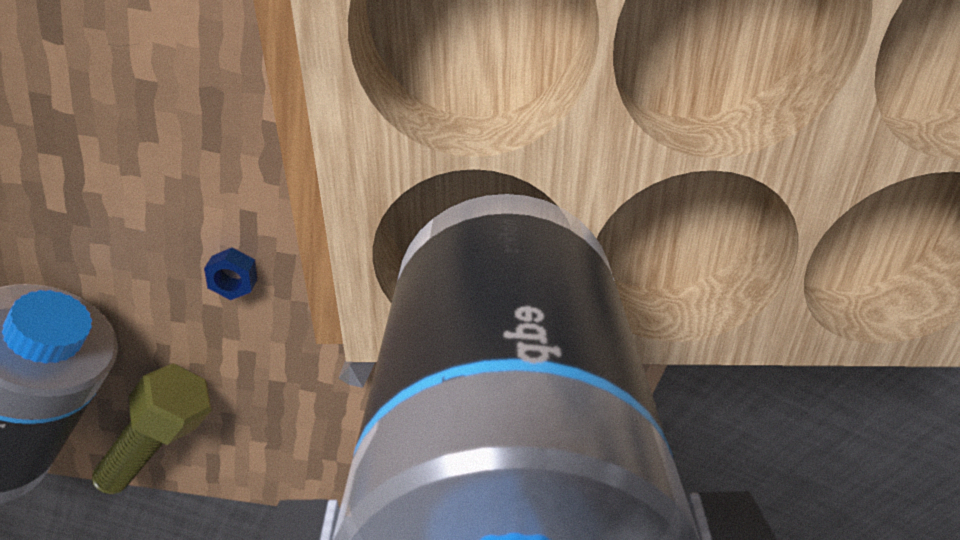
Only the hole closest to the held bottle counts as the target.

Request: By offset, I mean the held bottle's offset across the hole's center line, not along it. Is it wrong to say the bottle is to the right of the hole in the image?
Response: No
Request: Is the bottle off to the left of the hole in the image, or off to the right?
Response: It's off to the right.
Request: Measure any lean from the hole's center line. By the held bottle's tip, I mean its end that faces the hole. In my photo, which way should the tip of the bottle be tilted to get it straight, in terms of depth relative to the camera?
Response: Toward the camera
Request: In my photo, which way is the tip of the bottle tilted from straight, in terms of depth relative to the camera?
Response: Away from the camera
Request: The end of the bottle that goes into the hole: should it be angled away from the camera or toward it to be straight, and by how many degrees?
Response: Toward the camera, 5.7°
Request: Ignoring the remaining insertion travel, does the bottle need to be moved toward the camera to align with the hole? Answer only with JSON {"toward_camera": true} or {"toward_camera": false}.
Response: {"toward_camera": false}
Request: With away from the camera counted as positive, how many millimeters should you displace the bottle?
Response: 3.8 mm
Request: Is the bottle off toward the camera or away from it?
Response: toward
